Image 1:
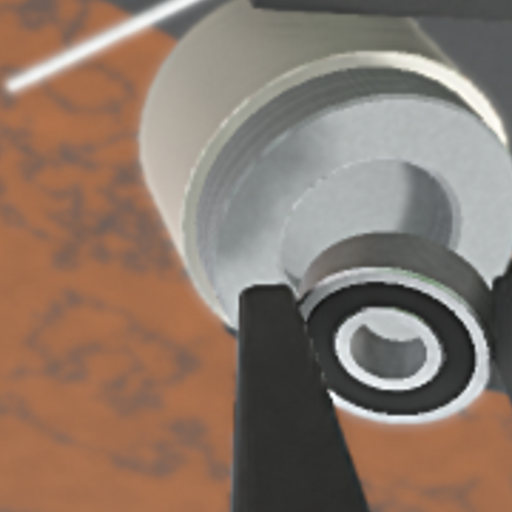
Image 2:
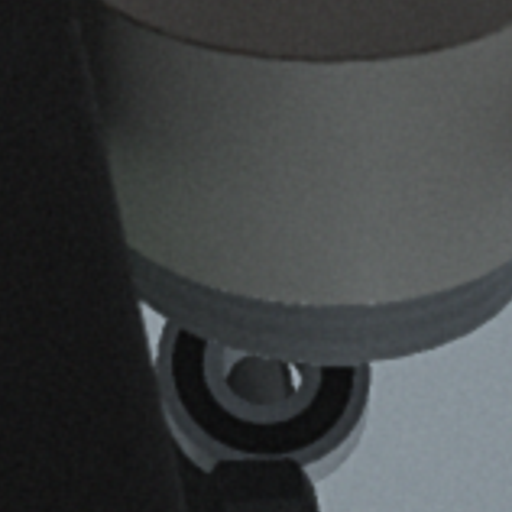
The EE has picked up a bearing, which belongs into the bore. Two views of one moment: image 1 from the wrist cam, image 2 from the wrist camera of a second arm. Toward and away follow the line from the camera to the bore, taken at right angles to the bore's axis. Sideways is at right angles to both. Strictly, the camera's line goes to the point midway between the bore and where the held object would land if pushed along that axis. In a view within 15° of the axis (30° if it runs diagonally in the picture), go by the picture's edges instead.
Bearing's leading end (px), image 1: (396, 311)
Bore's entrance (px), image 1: (369, 241)
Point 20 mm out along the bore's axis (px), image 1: (455, 368)
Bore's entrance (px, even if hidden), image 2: (310, 226)
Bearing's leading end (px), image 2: (261, 365)
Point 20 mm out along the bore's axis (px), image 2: (310, 442)
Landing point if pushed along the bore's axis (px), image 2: (259, 198)
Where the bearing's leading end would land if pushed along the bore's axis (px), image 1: (334, 217)
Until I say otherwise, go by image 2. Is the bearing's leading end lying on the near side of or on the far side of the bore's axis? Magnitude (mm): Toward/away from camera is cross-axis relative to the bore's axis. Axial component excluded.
3 mm to the far side
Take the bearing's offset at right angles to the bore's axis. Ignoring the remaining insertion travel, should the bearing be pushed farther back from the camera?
No.
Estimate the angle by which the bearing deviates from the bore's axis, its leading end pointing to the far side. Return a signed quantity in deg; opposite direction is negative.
-28
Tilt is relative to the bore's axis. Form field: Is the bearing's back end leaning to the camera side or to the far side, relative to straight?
The back end leans 28° to the far side.
